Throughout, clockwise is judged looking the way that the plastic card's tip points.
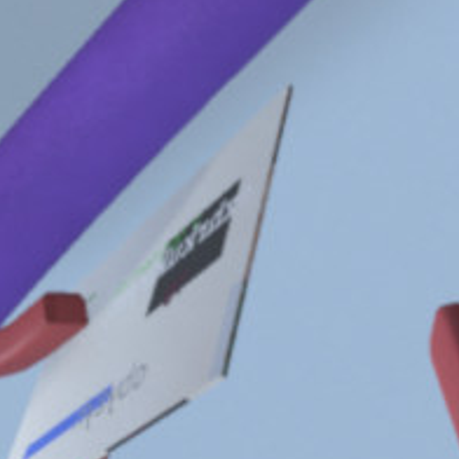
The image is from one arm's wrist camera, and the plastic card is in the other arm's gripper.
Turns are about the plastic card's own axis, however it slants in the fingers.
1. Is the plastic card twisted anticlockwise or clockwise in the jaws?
Anticlockwise
